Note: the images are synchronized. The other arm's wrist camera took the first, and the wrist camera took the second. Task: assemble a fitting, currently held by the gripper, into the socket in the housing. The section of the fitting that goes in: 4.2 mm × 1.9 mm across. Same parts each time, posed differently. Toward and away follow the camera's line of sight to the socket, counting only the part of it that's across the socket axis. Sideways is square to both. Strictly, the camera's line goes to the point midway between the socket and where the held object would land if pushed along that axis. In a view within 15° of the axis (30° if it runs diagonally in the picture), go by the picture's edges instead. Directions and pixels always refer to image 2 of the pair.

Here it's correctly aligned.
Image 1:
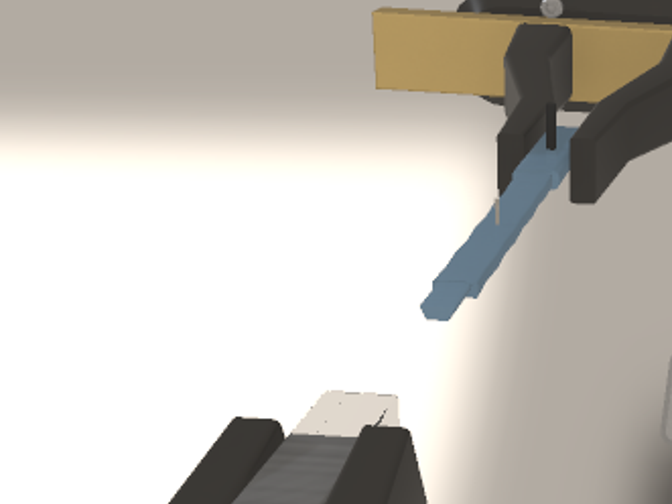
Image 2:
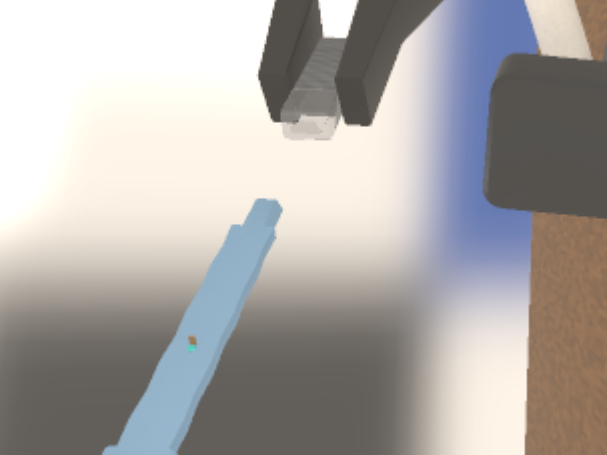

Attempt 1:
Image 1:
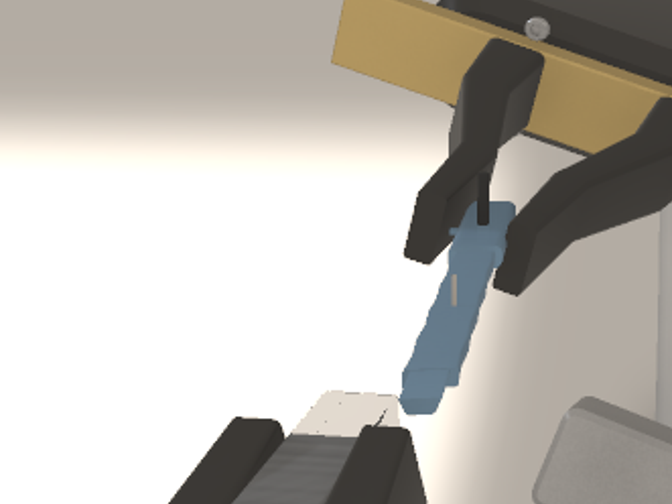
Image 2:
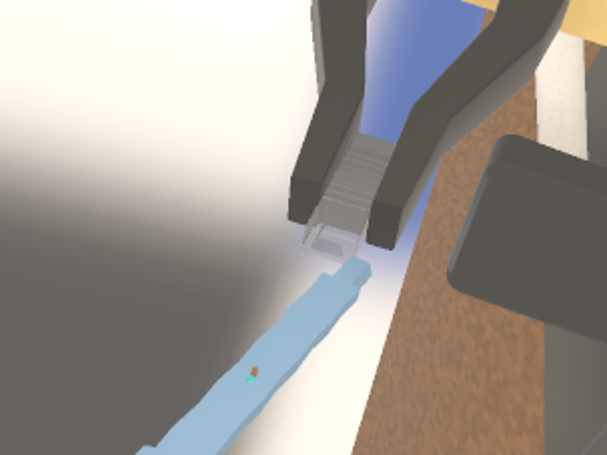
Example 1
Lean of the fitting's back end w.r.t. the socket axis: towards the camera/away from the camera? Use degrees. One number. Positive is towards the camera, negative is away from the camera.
+4

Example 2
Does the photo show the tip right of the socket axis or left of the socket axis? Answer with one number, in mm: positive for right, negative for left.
+5.0
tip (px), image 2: x=360, y=264
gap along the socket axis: 1.5 mm
